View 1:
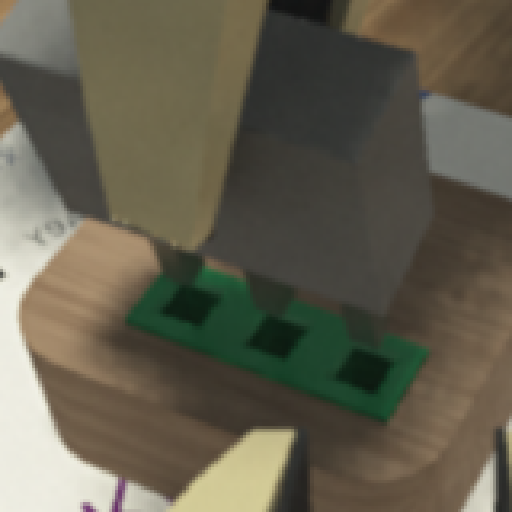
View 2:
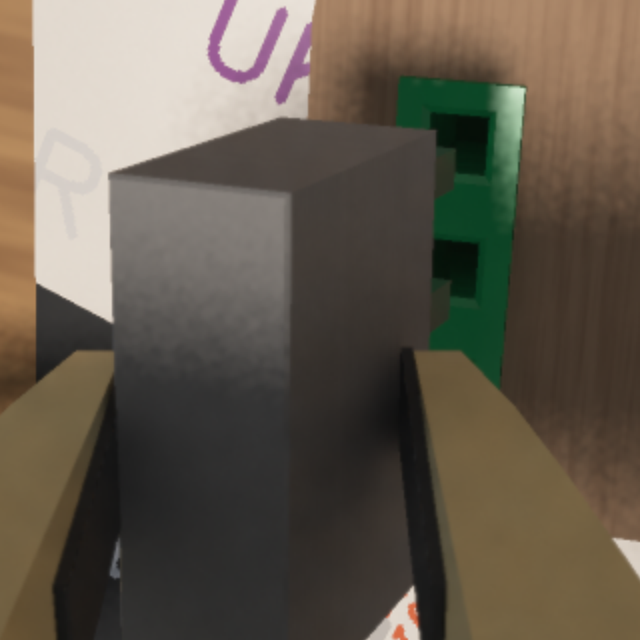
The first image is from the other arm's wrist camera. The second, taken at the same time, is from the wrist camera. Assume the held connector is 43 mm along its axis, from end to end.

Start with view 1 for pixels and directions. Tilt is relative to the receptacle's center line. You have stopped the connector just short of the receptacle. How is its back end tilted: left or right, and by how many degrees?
Left, 6°
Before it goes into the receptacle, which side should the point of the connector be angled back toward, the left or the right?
It should be angled back toward the left.
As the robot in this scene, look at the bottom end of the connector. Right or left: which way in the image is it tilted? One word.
right
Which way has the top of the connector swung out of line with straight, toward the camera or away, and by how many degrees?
Toward the camera, 9°
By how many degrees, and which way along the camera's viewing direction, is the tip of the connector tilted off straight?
9° away from the camera
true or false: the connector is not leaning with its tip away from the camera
false
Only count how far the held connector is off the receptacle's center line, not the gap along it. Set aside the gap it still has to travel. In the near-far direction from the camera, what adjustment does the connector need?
Move it farther from the camera.
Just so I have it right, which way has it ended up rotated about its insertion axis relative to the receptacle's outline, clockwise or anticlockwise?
Anticlockwise
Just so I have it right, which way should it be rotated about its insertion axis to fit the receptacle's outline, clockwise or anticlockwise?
Clockwise
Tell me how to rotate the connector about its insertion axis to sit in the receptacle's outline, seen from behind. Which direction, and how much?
Clockwise, 2 degrees
